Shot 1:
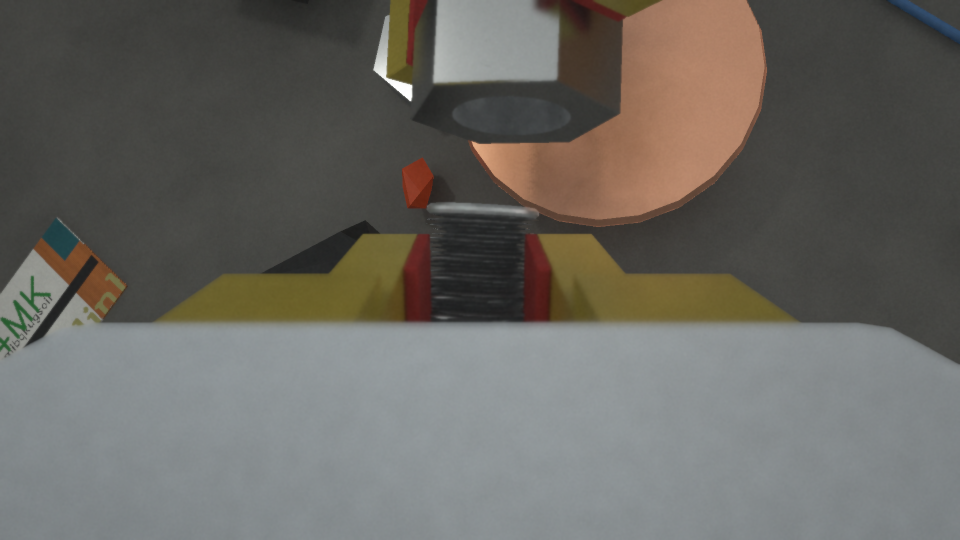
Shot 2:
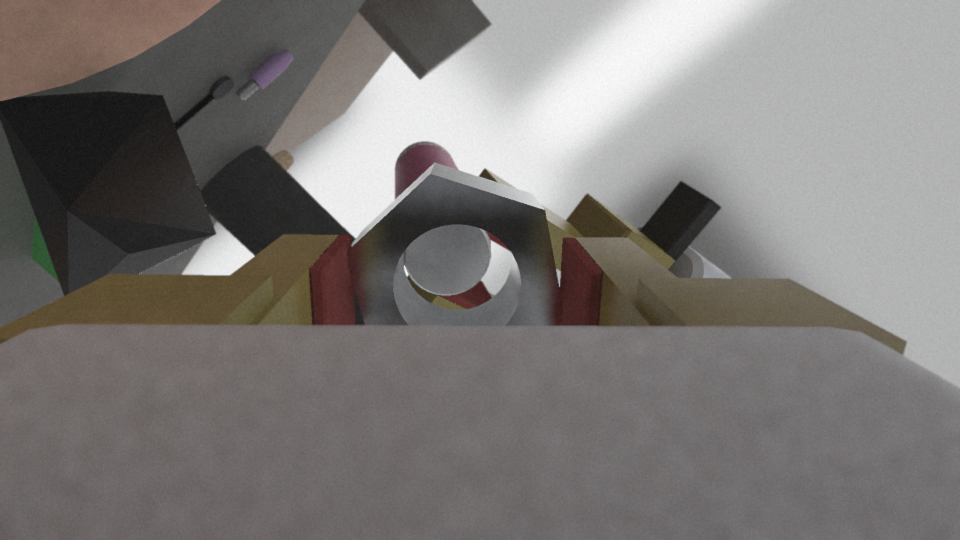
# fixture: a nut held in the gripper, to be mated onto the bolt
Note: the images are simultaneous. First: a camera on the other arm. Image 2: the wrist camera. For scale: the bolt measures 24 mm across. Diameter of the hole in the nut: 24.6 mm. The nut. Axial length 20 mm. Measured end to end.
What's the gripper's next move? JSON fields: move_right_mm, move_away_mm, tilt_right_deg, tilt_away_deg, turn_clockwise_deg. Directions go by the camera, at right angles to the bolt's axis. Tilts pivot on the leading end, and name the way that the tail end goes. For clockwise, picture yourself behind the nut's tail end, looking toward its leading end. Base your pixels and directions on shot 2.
{"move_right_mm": -2.0, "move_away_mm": 5.1, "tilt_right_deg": 5, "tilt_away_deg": 5, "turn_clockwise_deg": 0}

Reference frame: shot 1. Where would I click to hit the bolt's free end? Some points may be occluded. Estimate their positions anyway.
(483, 206)

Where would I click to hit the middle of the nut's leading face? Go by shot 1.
(511, 117)

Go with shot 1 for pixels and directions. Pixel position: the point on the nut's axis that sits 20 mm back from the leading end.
(514, 25)

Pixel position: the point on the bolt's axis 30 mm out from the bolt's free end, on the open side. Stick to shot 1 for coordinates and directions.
(491, 58)

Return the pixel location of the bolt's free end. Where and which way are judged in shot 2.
(447, 255)

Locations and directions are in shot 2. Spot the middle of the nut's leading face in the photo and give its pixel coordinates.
(457, 259)

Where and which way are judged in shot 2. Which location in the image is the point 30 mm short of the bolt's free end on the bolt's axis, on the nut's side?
(460, 300)

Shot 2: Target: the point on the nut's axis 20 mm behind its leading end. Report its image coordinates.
(457, 286)

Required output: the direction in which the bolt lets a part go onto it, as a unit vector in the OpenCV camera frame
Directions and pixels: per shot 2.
[-0.14, -0.33, 0.94]

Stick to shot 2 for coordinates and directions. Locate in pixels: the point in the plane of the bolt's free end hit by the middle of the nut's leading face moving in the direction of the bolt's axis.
(450, 235)

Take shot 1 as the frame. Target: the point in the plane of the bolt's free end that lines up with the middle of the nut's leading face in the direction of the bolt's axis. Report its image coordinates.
(506, 208)

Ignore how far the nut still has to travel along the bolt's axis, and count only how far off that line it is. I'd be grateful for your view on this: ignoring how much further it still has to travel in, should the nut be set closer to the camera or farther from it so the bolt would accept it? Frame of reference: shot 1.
closer
